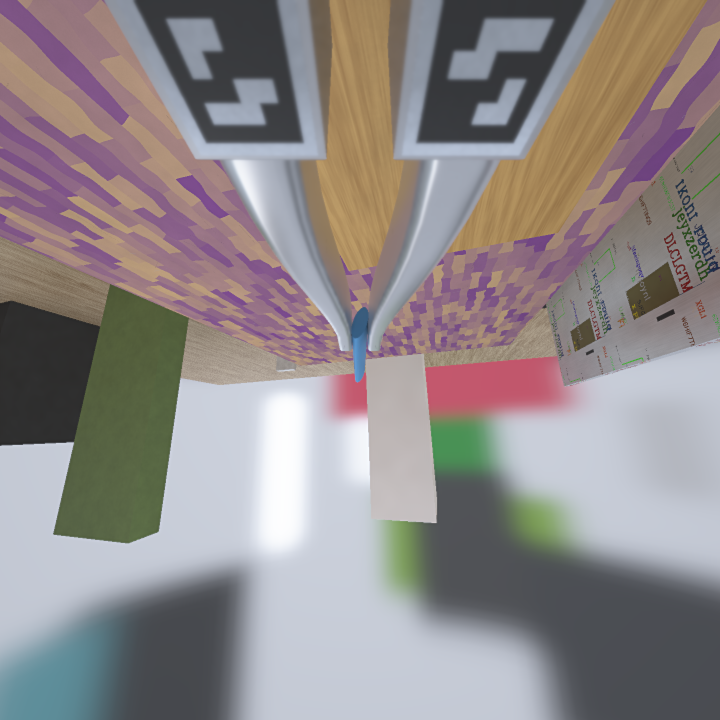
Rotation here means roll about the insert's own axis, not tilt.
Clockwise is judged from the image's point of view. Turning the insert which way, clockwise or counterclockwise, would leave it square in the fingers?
counterclockwise
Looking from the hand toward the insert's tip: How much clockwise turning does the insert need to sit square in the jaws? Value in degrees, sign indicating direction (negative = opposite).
-17
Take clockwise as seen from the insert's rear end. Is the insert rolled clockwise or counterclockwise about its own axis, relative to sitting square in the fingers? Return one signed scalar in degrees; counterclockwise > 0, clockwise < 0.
-17
